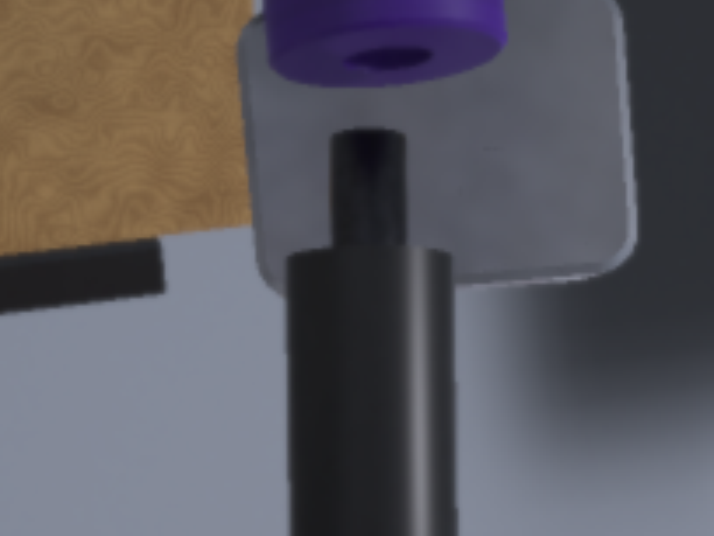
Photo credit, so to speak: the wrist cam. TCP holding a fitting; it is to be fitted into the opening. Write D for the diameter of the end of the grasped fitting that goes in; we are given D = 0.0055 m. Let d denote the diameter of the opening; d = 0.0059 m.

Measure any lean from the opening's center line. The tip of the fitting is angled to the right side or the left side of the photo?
It is angled to the right side.
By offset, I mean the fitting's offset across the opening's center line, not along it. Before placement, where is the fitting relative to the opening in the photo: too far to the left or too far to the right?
It's too far to the left.
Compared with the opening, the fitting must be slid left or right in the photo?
Right
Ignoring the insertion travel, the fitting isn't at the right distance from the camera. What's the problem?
It's too far from the camera.
